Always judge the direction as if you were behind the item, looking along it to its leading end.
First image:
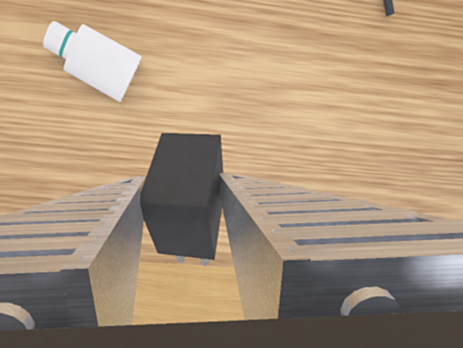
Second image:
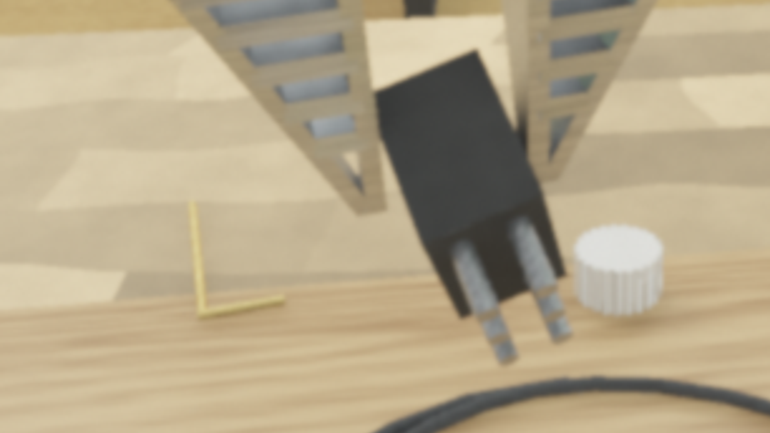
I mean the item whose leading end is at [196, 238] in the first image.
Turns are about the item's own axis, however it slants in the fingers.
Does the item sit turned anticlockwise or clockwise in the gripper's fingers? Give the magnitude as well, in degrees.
13° clockwise
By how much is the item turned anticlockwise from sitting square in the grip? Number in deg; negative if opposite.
-13
